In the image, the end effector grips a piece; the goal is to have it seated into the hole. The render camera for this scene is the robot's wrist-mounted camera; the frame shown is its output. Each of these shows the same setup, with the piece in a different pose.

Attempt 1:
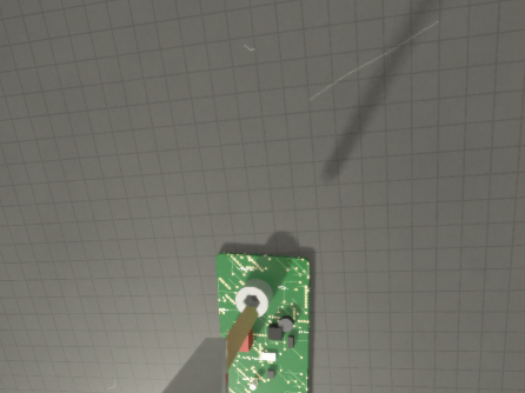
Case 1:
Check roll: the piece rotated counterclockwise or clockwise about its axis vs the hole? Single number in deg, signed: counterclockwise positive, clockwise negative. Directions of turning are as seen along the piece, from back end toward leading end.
0
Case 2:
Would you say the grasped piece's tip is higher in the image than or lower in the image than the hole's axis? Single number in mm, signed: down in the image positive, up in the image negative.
-3.3
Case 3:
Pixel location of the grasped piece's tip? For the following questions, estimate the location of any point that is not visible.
x=250, y=313
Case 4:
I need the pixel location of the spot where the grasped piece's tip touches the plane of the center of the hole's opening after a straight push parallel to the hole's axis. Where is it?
x=261, y=296
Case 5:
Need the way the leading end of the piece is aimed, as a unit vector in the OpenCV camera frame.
[0.17, -0.35, 0.92]

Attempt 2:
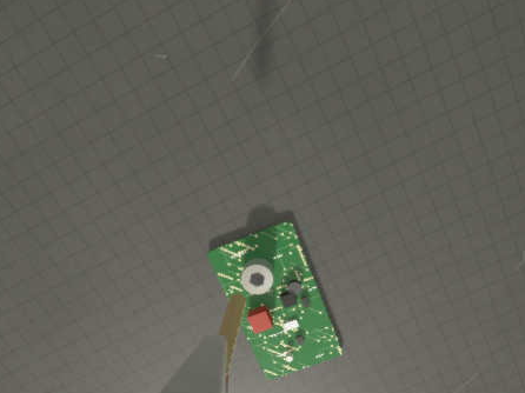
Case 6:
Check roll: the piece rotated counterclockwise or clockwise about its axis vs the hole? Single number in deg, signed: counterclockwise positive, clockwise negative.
-3
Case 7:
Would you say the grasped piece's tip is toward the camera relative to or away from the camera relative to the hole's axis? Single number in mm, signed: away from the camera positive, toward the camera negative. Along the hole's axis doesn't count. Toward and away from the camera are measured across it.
-2.1
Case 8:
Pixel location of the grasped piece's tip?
x=238, y=299
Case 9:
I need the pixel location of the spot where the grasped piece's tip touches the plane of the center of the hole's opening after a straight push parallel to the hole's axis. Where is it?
x=244, y=273
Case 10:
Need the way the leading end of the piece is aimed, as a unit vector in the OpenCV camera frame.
[0.04, -0.46, 0.88]

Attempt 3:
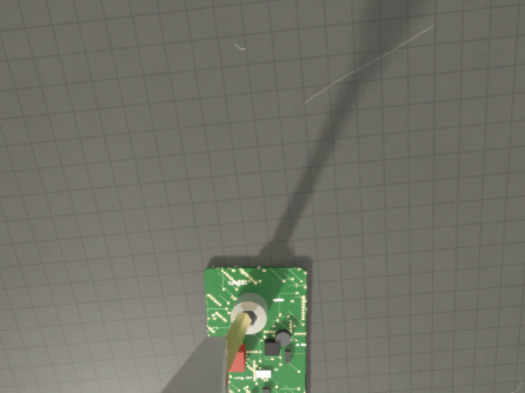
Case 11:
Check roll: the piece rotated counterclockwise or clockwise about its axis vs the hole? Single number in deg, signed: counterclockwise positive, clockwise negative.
0
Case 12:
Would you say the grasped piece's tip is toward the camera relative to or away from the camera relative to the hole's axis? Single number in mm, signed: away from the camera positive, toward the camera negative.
-0.1
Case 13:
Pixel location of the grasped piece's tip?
x=242, y=319
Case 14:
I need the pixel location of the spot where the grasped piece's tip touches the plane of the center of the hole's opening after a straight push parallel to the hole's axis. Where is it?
x=243, y=316
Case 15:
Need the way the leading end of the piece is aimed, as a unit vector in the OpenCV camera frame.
[0.08, -0.28, 0.96]
